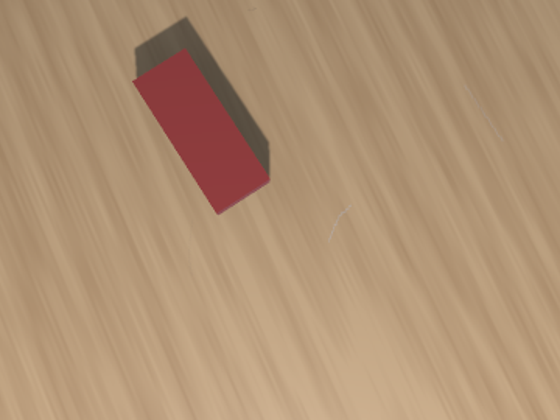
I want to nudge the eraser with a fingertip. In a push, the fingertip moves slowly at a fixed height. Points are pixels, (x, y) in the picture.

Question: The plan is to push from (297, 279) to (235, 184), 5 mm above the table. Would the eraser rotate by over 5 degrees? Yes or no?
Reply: No
